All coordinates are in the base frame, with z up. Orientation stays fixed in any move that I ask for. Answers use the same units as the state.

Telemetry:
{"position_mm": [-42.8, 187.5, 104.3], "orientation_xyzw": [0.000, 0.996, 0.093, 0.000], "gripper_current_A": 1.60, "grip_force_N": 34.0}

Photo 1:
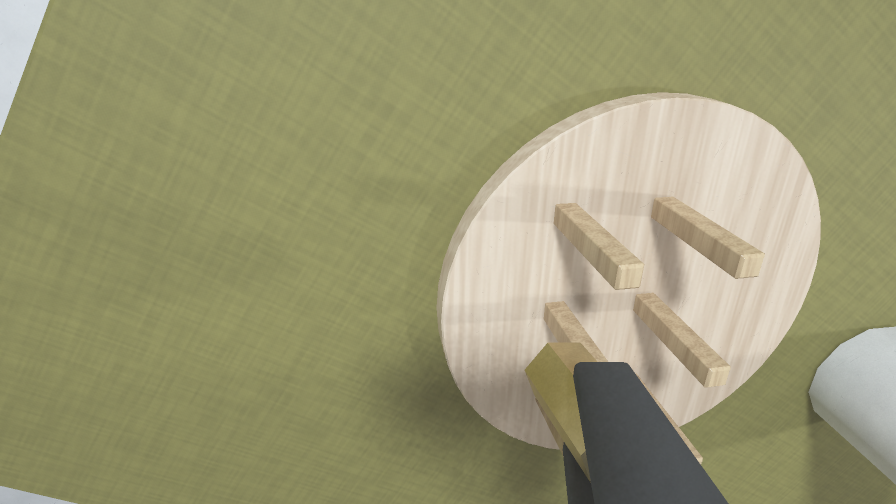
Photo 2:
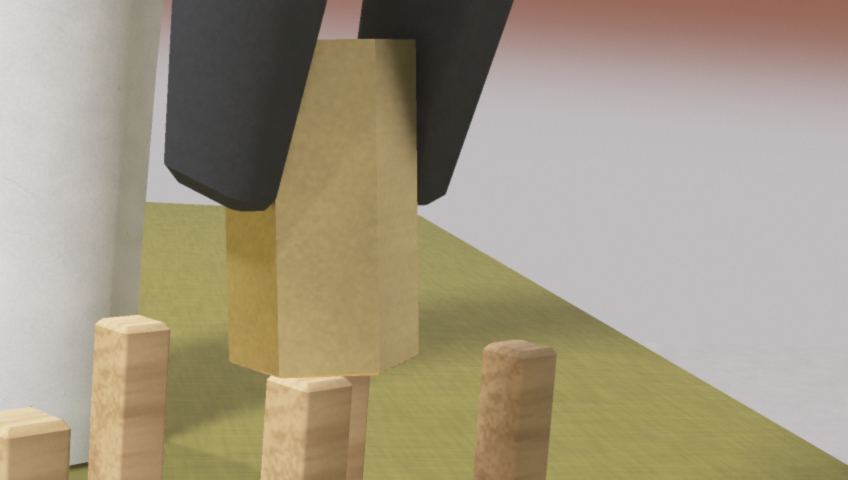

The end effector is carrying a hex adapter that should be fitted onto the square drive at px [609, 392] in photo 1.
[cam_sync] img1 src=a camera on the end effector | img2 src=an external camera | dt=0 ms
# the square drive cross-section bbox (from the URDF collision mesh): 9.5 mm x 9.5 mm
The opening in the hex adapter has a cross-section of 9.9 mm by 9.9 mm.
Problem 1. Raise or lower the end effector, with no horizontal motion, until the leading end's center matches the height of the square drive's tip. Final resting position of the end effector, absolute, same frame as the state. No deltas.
[-42.8, 187.5, 94.1]
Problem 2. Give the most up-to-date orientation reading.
[0.000, 0.996, 0.093, 0.000]
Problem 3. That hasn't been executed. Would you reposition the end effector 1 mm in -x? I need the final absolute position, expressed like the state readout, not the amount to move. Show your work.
Now at [-42.8, 187.5, 104.3]
Move by [-1.0, 0.0, 0.0]
x: -42.8 - 1.0 = -43.8
y: 187.5 + 0.0 = 187.5
z: 104.3 + 0.0 = 104.3
=> [-43.8, 187.5, 104.3]
